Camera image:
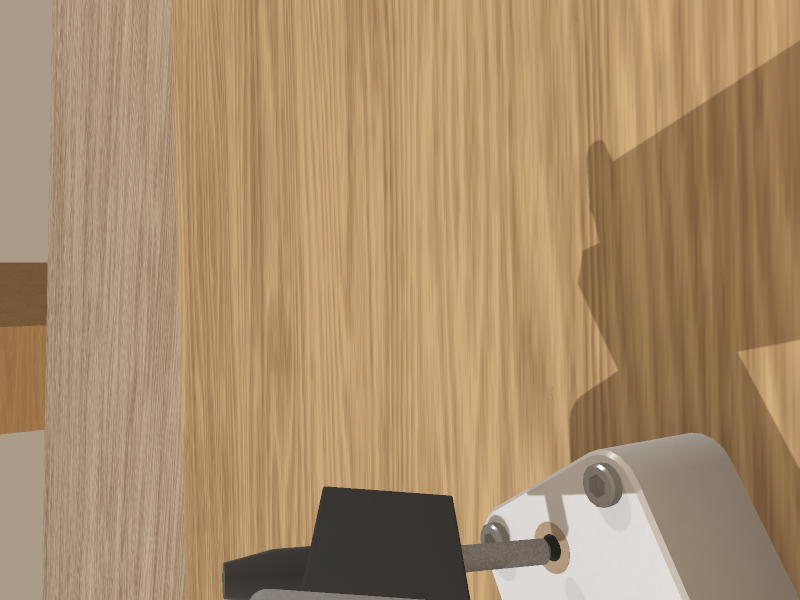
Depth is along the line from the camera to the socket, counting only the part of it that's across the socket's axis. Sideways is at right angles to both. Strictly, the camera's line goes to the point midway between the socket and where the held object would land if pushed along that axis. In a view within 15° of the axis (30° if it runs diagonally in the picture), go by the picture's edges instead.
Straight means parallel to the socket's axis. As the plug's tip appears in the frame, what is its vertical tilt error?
Tip tilted down
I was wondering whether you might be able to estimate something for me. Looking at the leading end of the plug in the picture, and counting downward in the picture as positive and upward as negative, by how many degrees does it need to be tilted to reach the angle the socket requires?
-8.1°
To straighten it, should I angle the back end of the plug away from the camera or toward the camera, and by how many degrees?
Toward the camera, 12.8 degrees
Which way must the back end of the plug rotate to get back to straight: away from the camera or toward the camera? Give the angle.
Toward the camera, 12.8°
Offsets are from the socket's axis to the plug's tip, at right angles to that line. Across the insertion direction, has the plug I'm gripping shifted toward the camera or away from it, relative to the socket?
It has shifted toward the camera.
